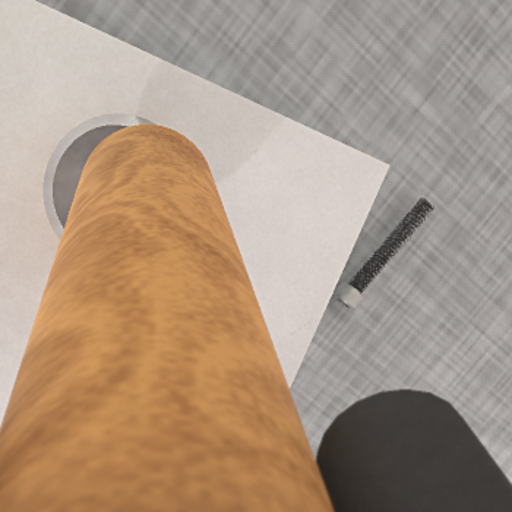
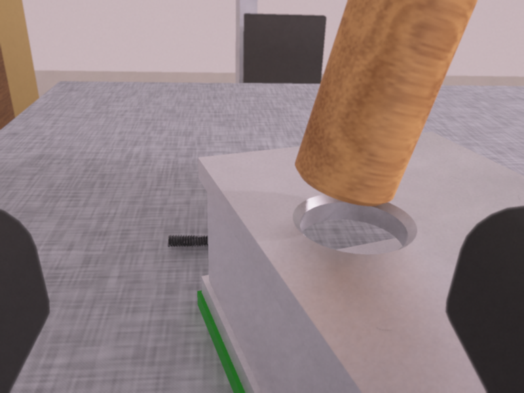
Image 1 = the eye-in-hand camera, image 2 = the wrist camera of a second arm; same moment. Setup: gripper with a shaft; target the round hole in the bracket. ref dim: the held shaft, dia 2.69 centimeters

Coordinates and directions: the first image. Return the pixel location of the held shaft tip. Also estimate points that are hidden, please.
(147, 192)
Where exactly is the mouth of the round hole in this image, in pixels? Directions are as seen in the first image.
(119, 193)
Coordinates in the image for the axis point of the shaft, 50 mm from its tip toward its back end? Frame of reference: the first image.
(148, 283)
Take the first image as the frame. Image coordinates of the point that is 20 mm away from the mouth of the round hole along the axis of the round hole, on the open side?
(131, 200)
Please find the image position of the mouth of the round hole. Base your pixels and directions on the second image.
(353, 220)
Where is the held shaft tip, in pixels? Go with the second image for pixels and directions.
(341, 184)
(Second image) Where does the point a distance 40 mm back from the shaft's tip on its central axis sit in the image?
(399, 29)
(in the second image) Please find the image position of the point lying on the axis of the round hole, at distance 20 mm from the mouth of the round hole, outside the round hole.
(363, 149)
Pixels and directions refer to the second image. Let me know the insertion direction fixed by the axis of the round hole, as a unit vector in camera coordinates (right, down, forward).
[-0.03, 0.90, 0.44]
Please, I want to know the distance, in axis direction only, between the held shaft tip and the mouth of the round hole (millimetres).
9.1 mm
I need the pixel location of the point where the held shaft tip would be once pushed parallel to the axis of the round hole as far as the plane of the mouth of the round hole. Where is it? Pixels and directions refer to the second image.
(338, 214)
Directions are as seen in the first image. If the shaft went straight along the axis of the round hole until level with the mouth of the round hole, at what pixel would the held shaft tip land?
(141, 189)
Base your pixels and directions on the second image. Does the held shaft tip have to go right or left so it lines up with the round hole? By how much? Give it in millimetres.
right, 4.2 mm
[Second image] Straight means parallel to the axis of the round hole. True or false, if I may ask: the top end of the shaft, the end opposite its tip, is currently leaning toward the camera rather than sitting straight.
False
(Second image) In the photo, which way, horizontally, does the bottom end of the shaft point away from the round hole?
Left
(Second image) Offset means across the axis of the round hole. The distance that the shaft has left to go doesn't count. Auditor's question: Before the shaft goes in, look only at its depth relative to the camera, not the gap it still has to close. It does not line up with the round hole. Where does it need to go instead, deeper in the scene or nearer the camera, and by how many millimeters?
Nearer the camera, 1.9 mm
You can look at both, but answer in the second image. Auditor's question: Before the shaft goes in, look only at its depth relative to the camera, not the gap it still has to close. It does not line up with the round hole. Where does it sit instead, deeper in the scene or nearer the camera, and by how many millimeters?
Deeper in the scene, 1.9 mm
